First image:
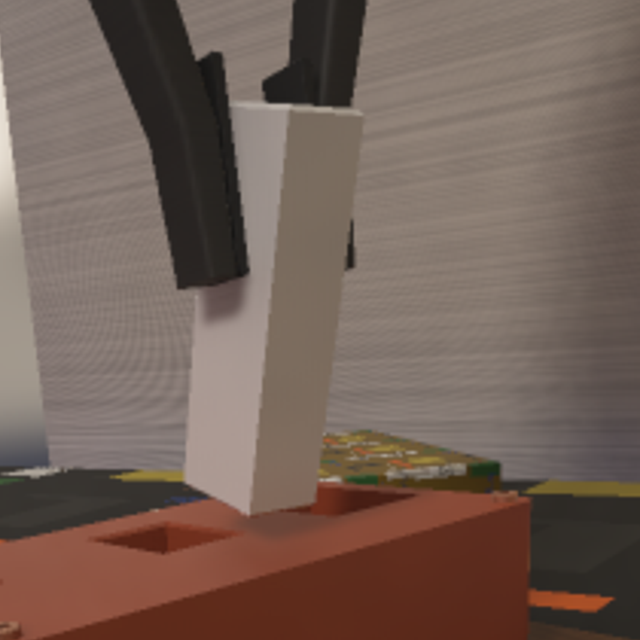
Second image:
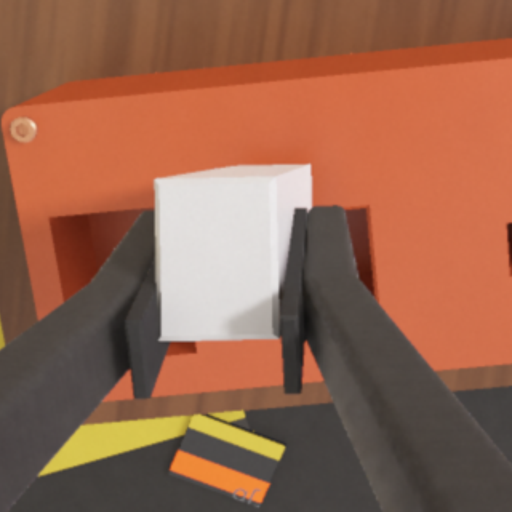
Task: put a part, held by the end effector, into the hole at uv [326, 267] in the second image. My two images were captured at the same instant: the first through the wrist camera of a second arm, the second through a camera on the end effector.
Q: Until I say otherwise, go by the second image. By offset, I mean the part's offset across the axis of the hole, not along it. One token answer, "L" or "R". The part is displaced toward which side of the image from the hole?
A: L
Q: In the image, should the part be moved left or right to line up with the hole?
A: Right
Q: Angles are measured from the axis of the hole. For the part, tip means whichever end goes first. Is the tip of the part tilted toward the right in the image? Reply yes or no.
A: yes
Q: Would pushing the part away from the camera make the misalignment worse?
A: No
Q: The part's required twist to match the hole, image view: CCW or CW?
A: CCW
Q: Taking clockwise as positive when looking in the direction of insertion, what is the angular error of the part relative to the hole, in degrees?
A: 4°
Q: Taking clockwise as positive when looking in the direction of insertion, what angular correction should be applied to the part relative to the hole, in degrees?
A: -4°
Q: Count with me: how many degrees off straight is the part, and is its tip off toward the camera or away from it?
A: 13 degrees, away from the camera.
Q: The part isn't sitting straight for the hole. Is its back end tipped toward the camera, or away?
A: Toward
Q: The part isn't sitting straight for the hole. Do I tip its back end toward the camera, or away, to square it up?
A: Away
